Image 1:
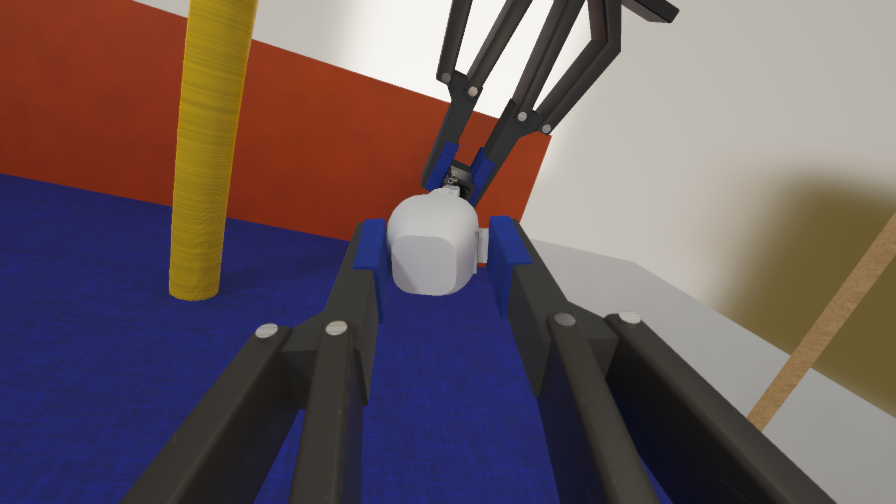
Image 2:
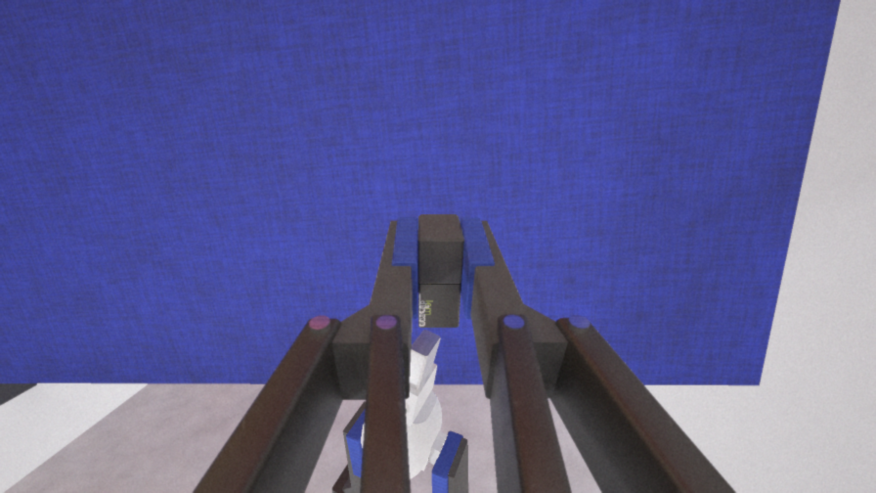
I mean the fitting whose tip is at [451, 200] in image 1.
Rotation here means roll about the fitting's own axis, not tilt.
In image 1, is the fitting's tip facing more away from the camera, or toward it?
Away
